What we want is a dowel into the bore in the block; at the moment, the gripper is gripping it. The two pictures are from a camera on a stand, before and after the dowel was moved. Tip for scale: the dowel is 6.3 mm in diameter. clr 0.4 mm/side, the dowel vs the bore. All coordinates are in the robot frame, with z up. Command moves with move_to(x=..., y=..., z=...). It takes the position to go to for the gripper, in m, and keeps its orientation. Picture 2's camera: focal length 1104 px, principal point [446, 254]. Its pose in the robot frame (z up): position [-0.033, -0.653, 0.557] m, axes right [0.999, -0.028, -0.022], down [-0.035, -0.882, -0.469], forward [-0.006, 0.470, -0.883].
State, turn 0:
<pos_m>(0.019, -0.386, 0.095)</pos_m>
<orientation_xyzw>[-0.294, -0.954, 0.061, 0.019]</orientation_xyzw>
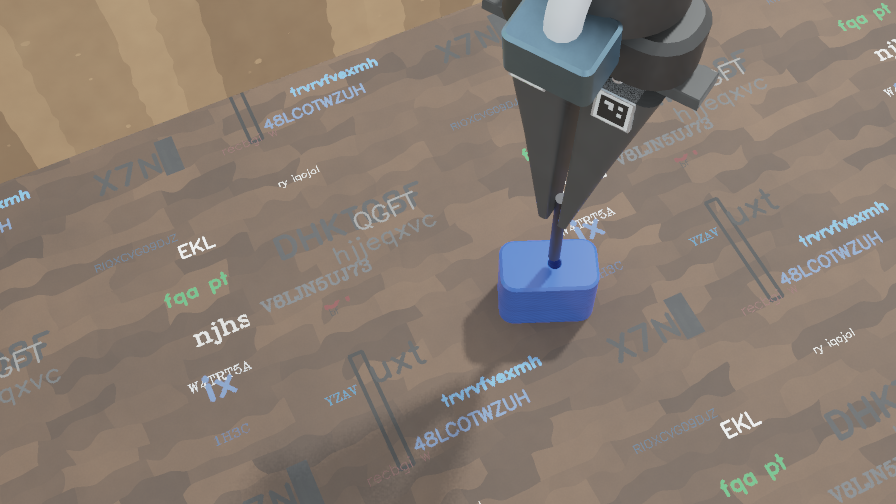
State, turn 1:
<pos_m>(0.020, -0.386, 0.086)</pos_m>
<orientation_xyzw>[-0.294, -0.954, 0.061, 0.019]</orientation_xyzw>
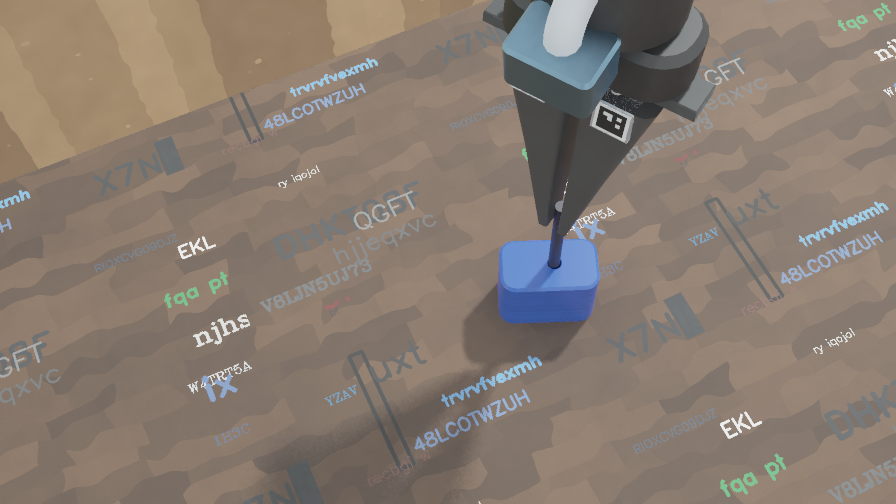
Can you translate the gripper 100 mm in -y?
move_to(x=0.020, y=-0.486, z=0.086)

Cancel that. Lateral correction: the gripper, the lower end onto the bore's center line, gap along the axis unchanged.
move_to(x=0.020, y=-0.386, z=0.086)
